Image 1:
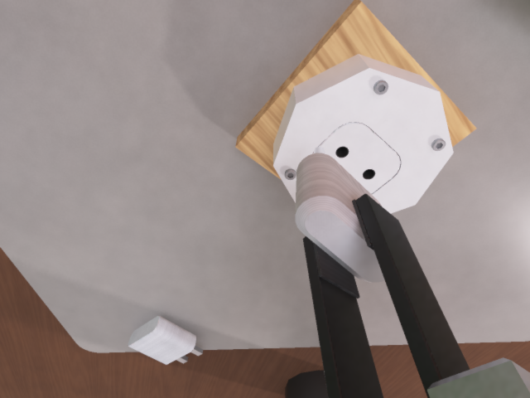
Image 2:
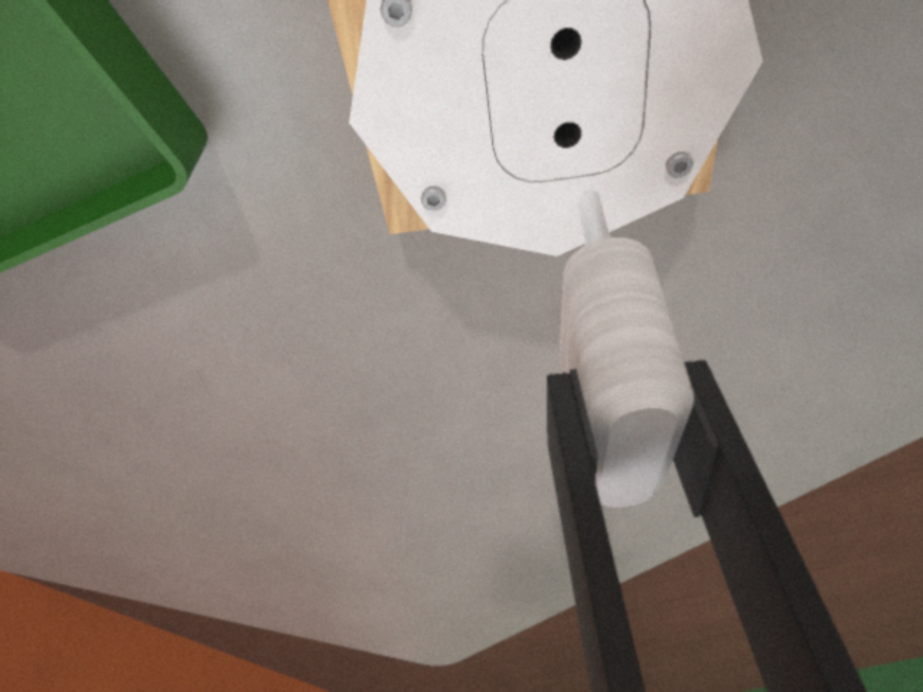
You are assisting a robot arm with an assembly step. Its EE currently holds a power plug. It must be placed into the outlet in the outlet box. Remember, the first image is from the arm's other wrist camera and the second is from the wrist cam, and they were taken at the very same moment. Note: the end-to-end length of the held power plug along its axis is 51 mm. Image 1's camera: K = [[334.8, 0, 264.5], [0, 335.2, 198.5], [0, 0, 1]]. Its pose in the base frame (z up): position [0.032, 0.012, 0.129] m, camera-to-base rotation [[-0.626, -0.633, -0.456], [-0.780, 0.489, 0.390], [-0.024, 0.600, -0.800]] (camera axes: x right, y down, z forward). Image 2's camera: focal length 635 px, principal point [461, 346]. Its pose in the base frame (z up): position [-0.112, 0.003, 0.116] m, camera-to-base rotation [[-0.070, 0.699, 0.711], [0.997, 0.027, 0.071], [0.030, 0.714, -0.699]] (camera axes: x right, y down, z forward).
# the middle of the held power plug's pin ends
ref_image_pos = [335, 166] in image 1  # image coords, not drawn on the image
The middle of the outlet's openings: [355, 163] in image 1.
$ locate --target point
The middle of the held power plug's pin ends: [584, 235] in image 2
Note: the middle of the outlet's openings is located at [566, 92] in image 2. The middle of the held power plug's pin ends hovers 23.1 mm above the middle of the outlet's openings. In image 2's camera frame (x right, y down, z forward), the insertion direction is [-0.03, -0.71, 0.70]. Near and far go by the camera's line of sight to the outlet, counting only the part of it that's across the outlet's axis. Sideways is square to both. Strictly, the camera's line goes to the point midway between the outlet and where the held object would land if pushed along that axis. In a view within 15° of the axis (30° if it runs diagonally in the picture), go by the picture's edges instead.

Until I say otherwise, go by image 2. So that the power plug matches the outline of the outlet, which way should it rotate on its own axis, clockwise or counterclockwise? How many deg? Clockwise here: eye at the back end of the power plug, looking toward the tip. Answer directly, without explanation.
2.6 degrees counterclockwise

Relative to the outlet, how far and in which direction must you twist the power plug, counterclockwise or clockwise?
Twist it 2.6° counterclockwise.

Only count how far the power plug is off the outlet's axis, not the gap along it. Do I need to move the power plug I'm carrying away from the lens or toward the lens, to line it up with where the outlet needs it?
I need to move it toward the lens.

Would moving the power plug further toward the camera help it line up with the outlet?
Yes

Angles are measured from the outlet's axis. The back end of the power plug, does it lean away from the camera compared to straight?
Yes

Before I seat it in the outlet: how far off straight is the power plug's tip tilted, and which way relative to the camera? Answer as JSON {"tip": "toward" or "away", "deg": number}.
{"tip": "toward", "deg": 5.9}
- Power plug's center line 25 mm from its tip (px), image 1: [341, 199]
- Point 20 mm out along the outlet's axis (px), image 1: [364, 187]
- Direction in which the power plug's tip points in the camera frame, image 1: [0.10, -0.53, 0.84]
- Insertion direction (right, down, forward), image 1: [0.02, -0.60, 0.80]
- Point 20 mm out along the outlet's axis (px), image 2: [582, 139]
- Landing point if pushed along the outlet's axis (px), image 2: [567, 174]
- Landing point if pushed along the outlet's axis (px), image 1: [328, 140]

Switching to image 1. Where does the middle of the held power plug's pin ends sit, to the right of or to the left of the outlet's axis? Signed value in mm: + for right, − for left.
-8.6

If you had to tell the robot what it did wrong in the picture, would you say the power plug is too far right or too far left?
I'd say it's too far left.
